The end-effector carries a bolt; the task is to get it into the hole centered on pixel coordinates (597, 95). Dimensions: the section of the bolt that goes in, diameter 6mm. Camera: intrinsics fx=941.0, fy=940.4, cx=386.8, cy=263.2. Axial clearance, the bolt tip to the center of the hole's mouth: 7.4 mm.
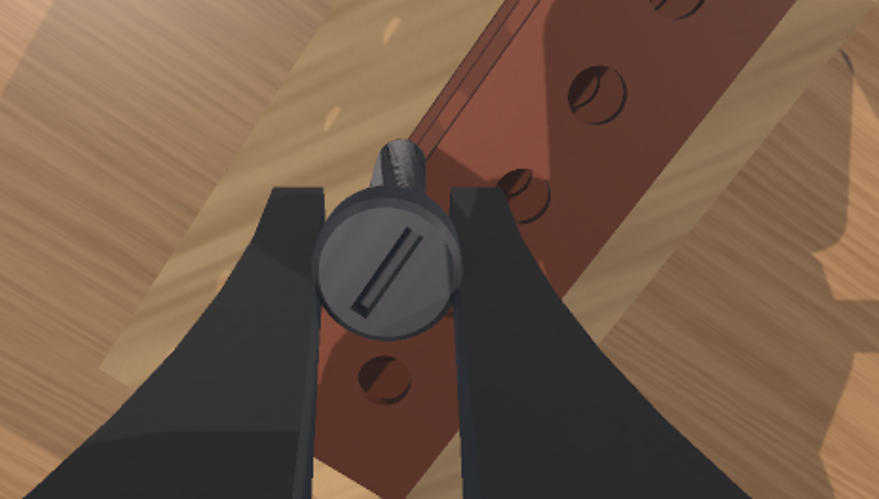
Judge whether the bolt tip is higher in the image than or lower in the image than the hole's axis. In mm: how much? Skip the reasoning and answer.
Lower, 7 mm

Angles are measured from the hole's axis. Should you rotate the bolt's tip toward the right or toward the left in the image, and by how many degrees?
Toward the left, 3°

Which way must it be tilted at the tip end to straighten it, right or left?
left

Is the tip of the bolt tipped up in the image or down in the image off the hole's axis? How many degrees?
0 degrees

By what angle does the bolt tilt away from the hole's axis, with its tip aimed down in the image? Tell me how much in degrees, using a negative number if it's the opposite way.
0

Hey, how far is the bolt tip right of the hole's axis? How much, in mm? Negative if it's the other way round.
-25

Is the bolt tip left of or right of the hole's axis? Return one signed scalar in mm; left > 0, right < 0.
25

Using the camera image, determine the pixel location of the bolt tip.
(401, 162)

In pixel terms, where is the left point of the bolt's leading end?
(377, 162)

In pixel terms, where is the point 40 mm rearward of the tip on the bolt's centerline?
(387, 261)

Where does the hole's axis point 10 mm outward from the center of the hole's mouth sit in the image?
(617, 107)

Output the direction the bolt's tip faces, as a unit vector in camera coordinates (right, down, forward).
[0.04, -0.29, 0.95]

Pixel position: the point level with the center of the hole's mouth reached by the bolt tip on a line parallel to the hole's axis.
(400, 151)
